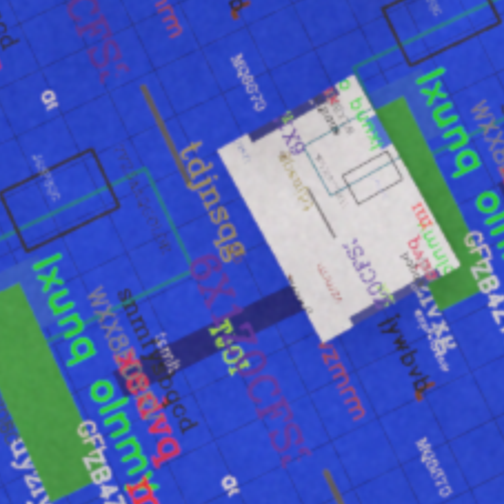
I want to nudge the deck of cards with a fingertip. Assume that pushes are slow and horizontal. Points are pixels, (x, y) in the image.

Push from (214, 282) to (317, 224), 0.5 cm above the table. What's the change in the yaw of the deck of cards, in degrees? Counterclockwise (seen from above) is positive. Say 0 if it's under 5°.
0
